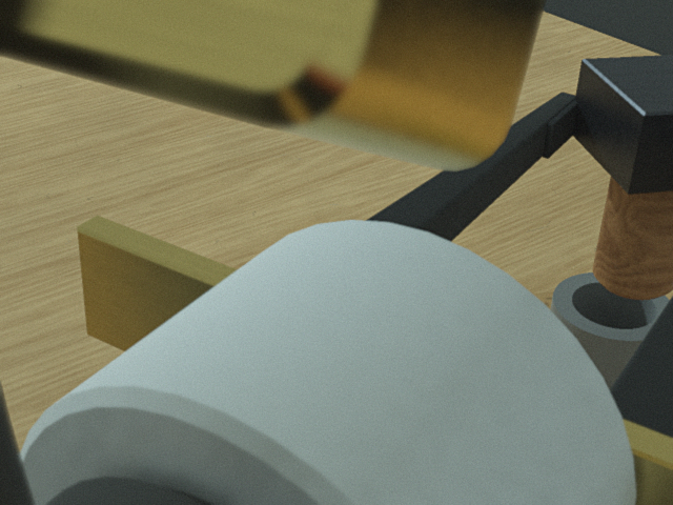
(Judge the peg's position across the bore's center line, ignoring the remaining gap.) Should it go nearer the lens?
No
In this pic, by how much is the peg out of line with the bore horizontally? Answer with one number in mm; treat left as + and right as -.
-3 mm
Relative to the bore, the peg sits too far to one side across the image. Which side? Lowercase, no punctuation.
right
